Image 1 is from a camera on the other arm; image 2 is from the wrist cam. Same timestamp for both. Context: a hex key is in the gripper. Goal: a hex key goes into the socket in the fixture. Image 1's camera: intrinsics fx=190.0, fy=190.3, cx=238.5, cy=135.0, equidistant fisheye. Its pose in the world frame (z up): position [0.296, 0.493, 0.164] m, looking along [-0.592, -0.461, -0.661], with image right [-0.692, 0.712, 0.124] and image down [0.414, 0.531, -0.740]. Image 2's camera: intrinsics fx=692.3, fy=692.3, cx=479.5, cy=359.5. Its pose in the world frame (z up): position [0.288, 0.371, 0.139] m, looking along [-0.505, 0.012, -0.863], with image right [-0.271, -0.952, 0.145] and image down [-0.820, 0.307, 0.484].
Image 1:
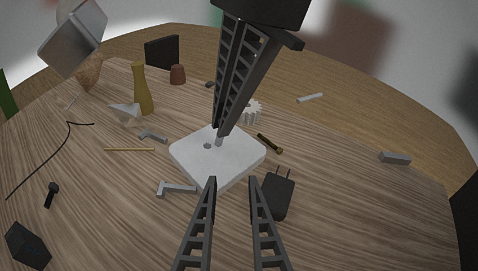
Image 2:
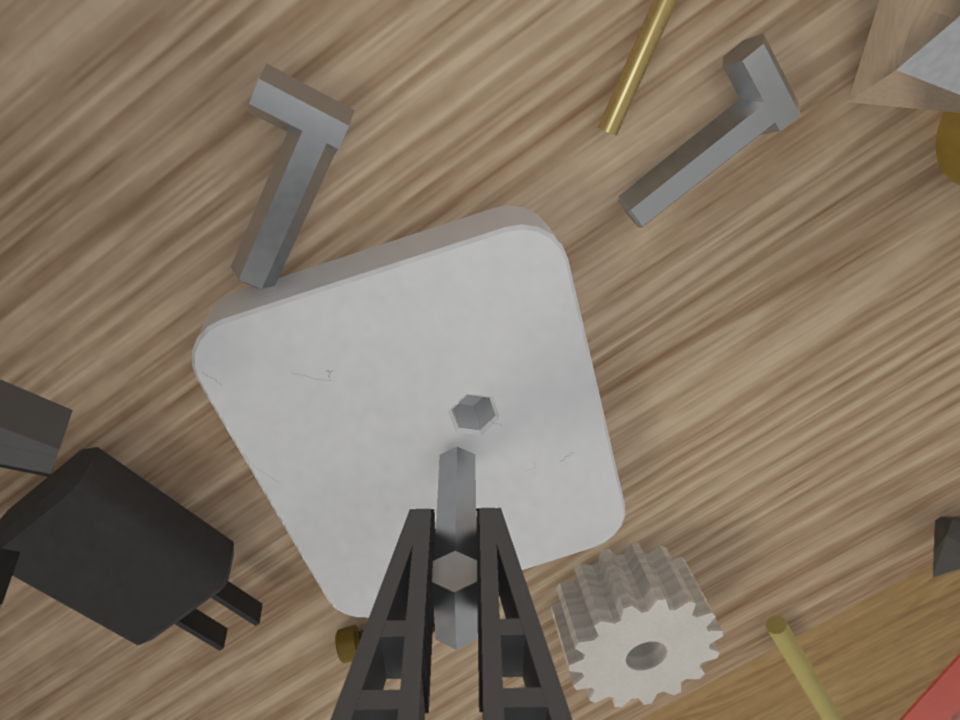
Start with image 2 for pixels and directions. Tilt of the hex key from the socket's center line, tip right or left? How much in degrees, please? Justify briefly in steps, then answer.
Tip at (457, 460)
30 mm back along its center line: (455, 567)
If it were straight, that would be at (476, 558)
The difference has a component of 22.6 px left
At about 5.34 px/mm, that's 22.6 / 5.34 = 4.2 mm
Its rear end leans asin(4.2 / 30) = 8° that way, so its tip points right
So: 8° right
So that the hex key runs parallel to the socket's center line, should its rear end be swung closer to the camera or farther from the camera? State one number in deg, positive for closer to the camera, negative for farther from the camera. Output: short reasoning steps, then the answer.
If it were straight, the hex key would be seen about 38° from end-on
It's seen about 42° from end-on
Its rear end leans 42 - 38 = 4° farther from the camera, so its tip points closer to the camera
So: 4
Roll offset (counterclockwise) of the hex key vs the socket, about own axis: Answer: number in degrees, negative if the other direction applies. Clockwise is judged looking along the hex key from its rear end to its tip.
-15
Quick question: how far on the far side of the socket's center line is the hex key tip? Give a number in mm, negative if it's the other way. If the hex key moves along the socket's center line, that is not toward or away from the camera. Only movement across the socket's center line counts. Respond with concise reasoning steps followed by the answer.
Image 2: tip at (457, 460), socket at (474, 414)
Image 1: tip at (218, 144), socket at (207, 145)
Let g be the gap along the axis, d the offset away from image 2's camera, and s the offset to the right in image 2
s ≈ -5.8 mm
In image 2 it looks 9.0 mm out along the axis: 0.57 g + 0.82 d + 0.03 s = 9.0
In image 1 it looks 11.5 mm across the axis (right is positive): 0.84 d - 0.55 s = 11.5
Solving: g = 1.9 mm, d = 9.9 mm
So: 9.9
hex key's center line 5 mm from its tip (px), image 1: (218, 141)
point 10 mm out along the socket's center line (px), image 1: (207, 139)
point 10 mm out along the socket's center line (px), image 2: (480, 441)
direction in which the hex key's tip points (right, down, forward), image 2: [-0.01, -0.55, 0.83]
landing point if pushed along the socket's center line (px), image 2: (456, 456)
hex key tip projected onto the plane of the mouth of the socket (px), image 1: (217, 145)
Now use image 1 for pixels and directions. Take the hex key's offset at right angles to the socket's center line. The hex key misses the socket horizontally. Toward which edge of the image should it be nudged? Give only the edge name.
left
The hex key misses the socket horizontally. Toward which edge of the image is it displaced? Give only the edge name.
right
